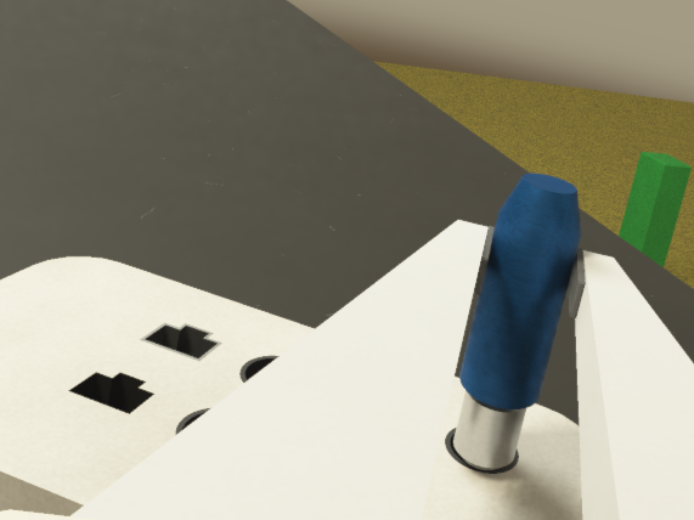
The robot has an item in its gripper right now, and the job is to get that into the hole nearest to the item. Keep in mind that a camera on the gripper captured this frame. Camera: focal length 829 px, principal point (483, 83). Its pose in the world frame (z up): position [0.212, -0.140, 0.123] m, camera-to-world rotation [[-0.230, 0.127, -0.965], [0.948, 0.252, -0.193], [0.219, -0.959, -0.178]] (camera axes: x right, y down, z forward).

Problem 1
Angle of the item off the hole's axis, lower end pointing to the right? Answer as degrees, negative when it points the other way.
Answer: 0
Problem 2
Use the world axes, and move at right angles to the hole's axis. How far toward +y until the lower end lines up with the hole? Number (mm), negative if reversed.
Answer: -0.7
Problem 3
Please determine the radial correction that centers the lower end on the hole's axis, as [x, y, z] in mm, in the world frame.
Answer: [-3.6, -0.7, 0.0]
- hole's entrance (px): (481, 448)
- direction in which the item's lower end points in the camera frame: [-0.22, 0.96, 0.18]
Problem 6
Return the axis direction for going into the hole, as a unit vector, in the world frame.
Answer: [0.00, 0.00, -1.00]
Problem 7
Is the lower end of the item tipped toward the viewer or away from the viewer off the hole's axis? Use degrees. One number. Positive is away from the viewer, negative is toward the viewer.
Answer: 0
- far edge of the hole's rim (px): (486, 430)
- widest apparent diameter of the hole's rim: 65 px
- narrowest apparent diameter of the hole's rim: 39 px
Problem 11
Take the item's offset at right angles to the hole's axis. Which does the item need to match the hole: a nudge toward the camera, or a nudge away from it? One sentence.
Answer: It needs a nudge away from the camera.
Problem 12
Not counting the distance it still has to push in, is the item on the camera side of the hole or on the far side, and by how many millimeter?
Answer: On the camera side, 3.7 mm.
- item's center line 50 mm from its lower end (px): (547, 191)
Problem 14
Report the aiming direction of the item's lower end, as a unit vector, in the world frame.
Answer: [0.00, 0.00, -1.00]
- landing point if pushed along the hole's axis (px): (480, 460)
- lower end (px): (482, 455)
